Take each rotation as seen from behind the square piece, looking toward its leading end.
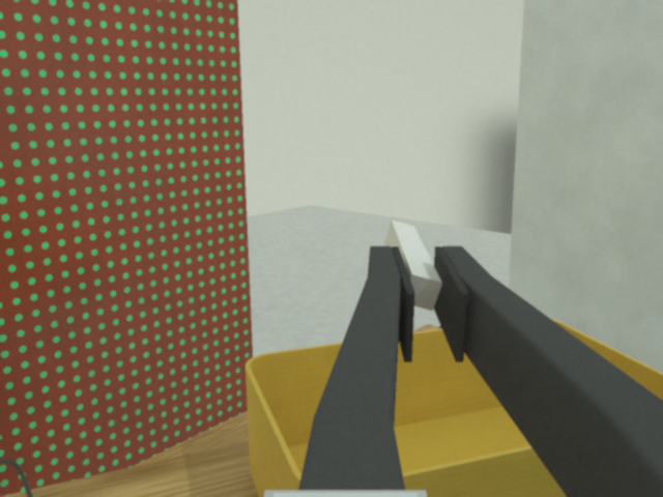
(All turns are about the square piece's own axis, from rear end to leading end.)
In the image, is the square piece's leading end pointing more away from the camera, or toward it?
Away
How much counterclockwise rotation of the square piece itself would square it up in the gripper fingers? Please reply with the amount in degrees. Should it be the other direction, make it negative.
+16
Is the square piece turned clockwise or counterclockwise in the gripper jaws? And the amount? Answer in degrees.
Clockwise, 16 degrees
